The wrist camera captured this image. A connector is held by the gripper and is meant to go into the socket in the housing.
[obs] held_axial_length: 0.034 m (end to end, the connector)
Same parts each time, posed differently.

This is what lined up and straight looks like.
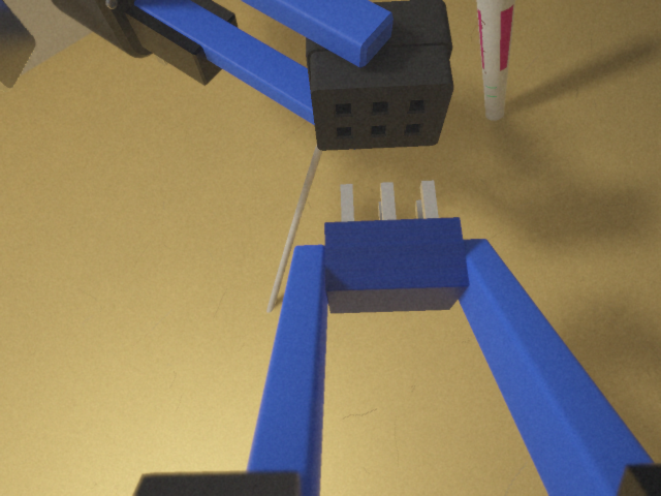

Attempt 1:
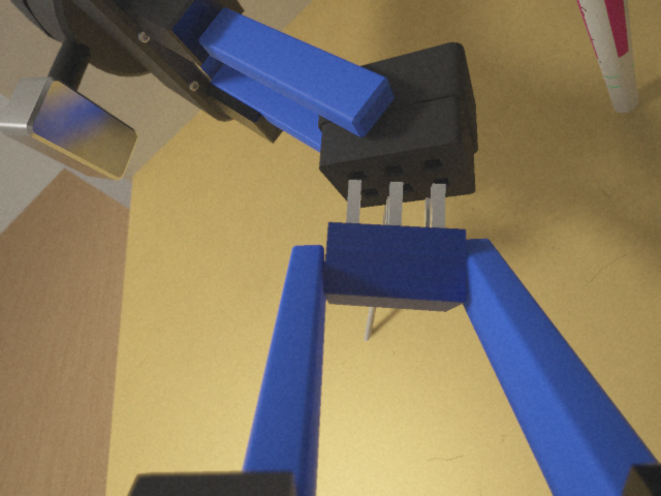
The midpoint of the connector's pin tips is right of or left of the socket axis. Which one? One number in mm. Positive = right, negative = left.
-1.3
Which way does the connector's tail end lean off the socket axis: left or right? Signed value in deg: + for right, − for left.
-1
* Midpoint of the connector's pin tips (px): (394, 191)
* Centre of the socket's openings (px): (399, 180)
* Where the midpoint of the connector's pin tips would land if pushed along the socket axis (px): (394, 170)
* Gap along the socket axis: 7.2 mm

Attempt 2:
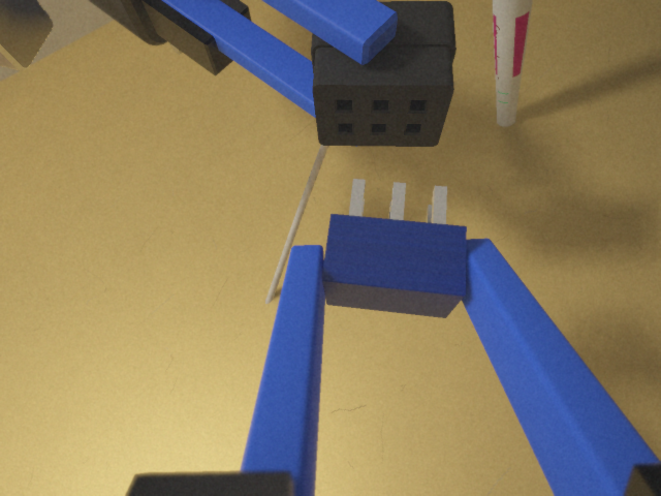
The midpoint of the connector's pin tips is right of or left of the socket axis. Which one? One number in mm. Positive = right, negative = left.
5.5
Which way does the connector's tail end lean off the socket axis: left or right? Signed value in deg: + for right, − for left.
-5
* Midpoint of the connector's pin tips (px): (397, 195)
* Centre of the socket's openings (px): (380, 118)
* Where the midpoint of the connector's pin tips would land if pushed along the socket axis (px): (396, 116)
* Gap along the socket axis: 30.1 mm

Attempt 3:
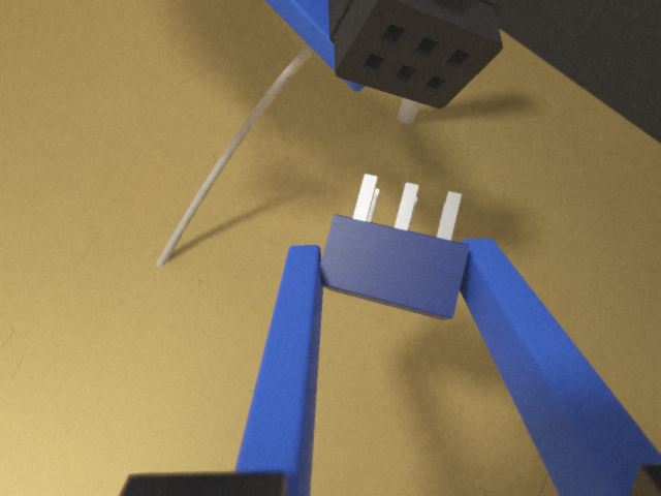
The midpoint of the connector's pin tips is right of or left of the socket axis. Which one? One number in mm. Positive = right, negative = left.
-5.7
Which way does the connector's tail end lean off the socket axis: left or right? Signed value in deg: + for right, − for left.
-19
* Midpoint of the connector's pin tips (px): (411, 192)
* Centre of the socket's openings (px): (416, 61)
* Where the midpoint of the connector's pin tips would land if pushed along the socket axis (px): (400, 81)
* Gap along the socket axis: 42.3 mm

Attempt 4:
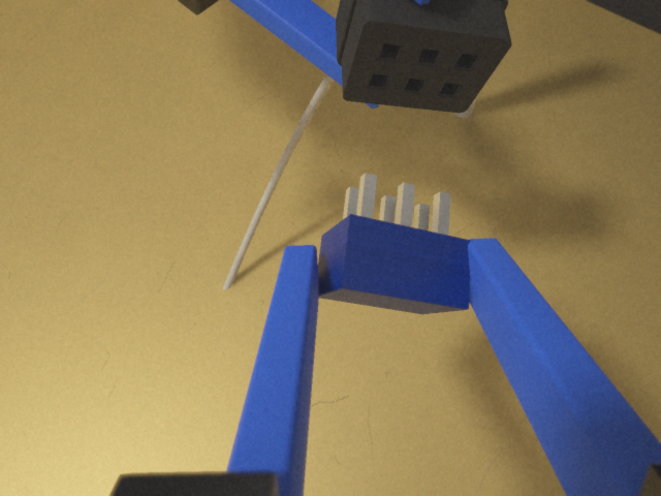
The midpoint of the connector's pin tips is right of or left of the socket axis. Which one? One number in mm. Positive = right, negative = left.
-11.0
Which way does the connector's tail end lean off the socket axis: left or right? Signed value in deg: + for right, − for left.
-10
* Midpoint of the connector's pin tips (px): (397, 192)
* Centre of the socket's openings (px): (421, 72)
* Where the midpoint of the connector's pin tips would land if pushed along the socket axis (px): (389, 100)
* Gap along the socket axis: 34.7 mm

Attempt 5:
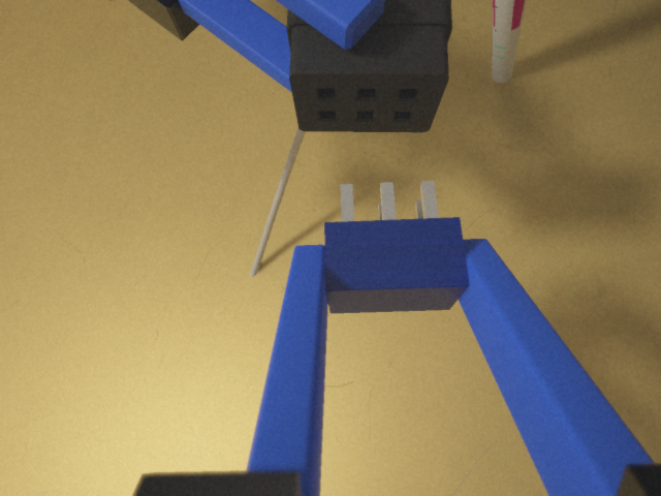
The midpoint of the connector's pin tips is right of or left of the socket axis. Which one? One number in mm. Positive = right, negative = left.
5.9
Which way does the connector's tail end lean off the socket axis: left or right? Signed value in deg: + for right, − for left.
3
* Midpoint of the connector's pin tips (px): (385, 195)
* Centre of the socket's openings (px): (366, 106)
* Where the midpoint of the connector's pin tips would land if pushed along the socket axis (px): (384, 122)
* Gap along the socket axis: 25.2 mm

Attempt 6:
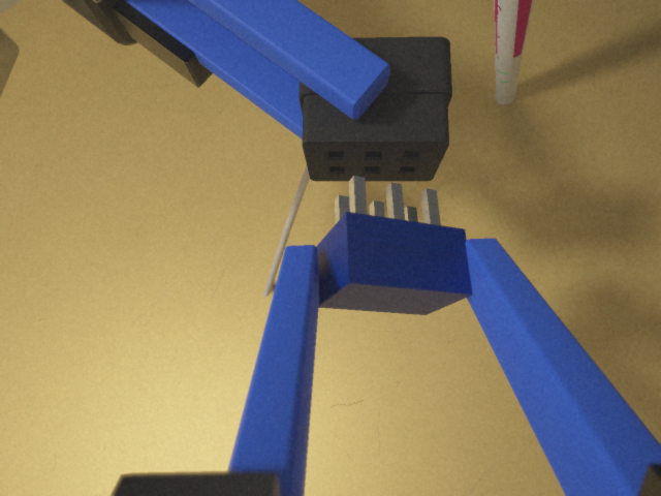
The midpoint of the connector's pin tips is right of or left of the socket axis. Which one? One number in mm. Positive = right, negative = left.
3.7
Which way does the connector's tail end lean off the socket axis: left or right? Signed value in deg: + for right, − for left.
3
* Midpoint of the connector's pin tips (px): (384, 195)
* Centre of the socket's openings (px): (372, 163)
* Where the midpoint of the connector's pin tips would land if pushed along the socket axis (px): (384, 157)
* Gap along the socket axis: 12.7 mm
